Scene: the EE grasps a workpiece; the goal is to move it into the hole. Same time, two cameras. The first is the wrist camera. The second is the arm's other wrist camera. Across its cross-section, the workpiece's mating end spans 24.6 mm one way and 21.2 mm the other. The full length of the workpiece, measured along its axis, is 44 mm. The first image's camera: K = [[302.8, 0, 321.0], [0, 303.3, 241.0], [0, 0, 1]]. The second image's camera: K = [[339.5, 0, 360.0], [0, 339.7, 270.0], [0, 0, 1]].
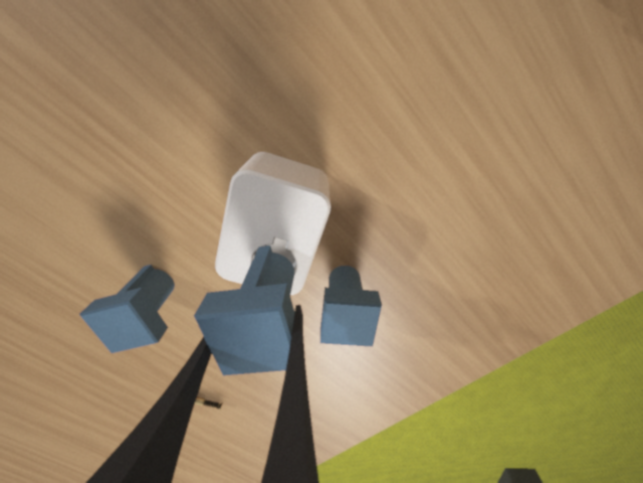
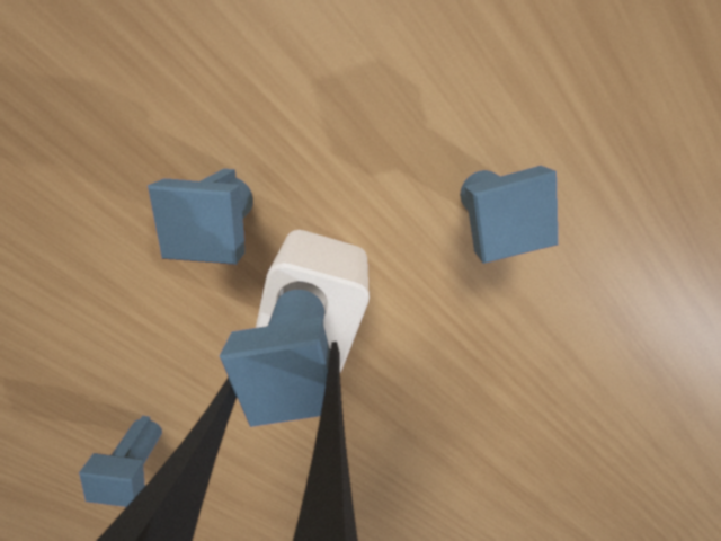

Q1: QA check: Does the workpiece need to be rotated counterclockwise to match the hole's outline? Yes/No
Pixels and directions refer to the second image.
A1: No
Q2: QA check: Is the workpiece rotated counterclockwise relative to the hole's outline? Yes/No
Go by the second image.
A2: Yes
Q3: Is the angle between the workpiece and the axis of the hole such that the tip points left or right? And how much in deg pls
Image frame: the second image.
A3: left, 1 deg
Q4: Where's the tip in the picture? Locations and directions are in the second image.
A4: [299, 311]
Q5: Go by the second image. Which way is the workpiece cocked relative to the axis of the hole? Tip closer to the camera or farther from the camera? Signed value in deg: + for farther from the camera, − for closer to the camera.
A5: 3
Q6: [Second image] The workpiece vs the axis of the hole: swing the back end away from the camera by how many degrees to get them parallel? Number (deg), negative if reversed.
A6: 3
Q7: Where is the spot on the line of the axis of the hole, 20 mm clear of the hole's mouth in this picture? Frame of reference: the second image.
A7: [294, 331]
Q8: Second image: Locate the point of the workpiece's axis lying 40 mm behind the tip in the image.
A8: [283, 378]
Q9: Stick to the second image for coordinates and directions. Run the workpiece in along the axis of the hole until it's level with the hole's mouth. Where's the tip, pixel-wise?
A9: [301, 303]
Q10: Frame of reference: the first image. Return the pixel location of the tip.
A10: [272, 271]
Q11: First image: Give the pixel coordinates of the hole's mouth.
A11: [274, 264]
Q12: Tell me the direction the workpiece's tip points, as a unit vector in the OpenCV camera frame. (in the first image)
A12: [0.04, -0.49, 0.87]
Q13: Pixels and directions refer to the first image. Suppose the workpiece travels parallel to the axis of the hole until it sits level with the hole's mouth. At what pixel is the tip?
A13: [274, 264]
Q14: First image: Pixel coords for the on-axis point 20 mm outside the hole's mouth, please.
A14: [267, 289]
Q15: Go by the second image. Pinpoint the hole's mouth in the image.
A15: [302, 303]
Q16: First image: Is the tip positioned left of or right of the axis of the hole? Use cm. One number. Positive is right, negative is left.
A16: 0.00
